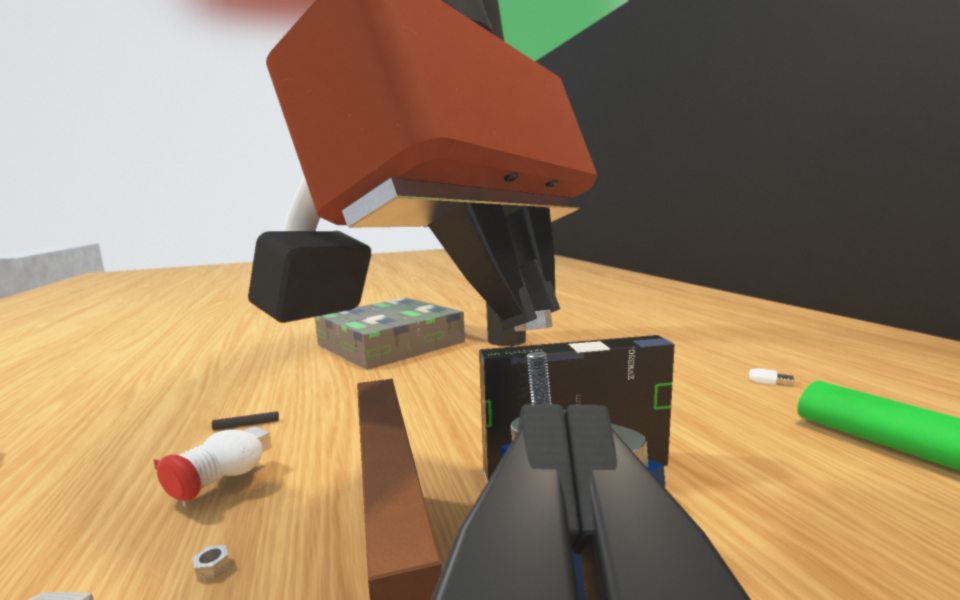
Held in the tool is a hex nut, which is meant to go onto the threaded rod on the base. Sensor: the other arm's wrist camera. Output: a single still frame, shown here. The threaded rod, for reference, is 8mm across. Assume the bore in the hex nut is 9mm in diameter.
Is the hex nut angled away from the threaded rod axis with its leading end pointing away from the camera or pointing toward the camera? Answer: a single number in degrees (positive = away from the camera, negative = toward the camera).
-7
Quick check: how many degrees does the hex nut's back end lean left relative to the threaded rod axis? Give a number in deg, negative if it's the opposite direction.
+1
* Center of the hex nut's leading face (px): (533, 329)
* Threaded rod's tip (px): (536, 354)
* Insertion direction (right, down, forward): [0.11, 0.99, 0.09]
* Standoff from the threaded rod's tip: 10 mm
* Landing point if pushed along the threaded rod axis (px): (536, 355)
